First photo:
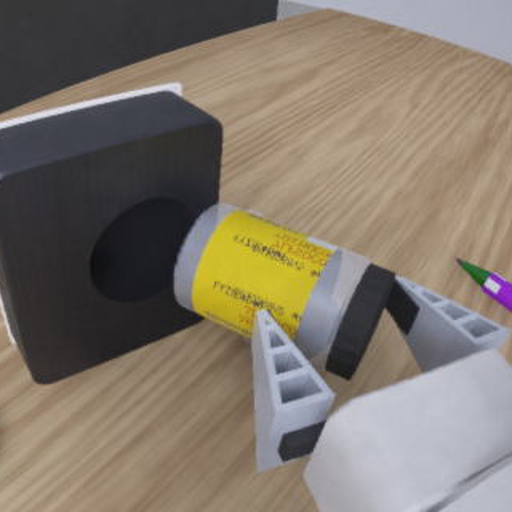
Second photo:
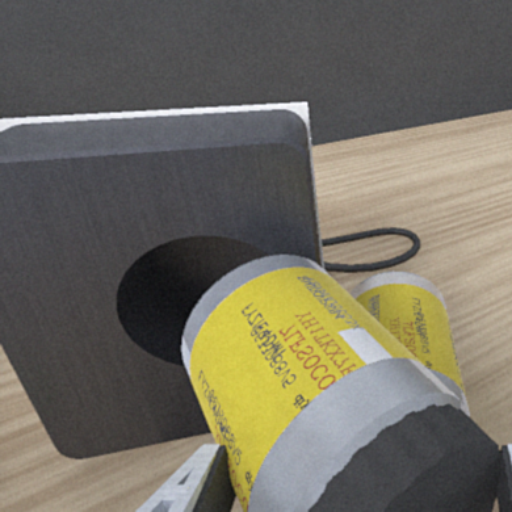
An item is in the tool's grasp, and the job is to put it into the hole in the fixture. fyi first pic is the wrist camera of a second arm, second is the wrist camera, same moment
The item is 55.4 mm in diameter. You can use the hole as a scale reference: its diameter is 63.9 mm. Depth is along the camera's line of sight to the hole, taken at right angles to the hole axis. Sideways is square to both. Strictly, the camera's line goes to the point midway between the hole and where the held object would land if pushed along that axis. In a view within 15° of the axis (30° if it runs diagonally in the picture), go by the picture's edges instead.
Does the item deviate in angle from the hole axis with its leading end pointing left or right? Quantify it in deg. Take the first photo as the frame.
left, 20.8°

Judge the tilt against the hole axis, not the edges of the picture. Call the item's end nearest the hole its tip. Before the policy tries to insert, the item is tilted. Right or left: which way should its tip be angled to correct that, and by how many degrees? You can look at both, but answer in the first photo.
Right, 20.8 degrees
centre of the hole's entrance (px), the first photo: x=147, y=252
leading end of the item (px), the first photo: x=202, y=253
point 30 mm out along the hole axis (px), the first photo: x=177, y=287
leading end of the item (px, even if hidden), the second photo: x=264, y=321
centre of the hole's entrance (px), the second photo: x=209, y=306
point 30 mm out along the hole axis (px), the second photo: x=193, y=364
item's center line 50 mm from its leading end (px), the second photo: x=330, y=416
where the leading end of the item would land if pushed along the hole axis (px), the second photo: x=267, y=292
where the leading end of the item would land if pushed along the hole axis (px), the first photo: x=184, y=235

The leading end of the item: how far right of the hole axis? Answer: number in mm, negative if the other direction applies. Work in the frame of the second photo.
20
